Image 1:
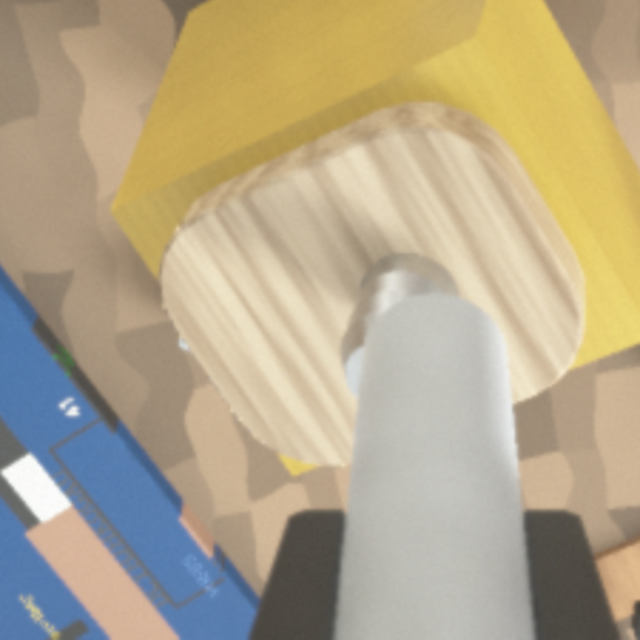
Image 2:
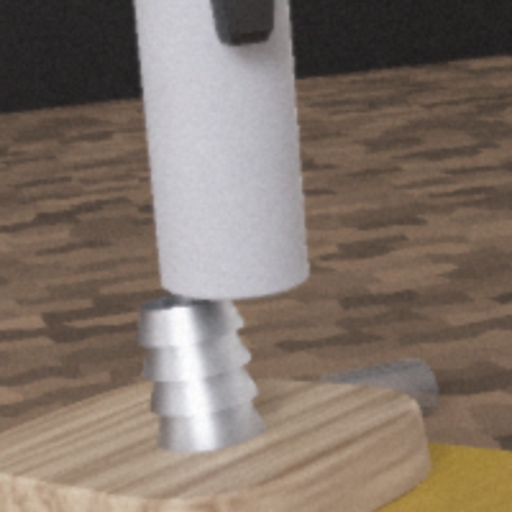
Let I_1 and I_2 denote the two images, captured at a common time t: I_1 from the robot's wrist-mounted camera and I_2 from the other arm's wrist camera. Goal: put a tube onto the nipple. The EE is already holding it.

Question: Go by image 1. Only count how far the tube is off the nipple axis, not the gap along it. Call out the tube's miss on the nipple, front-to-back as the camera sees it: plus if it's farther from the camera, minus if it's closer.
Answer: -5.4 mm

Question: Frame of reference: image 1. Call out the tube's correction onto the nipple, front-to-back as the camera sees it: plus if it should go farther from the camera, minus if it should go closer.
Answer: +5.4 mm

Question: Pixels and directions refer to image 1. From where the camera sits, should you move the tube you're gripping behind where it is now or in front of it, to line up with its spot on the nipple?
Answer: Behind

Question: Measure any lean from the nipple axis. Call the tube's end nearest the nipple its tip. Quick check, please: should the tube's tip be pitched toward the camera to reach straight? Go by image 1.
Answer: Yes

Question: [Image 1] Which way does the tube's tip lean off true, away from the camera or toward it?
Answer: Away

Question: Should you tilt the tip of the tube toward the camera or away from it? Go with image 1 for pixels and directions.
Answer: toward

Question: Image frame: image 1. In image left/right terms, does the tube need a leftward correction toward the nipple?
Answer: Yes

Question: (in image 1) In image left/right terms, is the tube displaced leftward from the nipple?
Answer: No

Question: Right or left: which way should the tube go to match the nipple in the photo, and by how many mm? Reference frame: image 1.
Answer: Left, 4.1 mm

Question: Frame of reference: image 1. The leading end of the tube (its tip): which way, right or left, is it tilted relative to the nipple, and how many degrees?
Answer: Left, 7°

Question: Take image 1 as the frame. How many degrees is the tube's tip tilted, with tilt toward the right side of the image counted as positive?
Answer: -7°

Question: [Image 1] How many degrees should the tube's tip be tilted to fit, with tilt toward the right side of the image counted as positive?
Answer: 7°
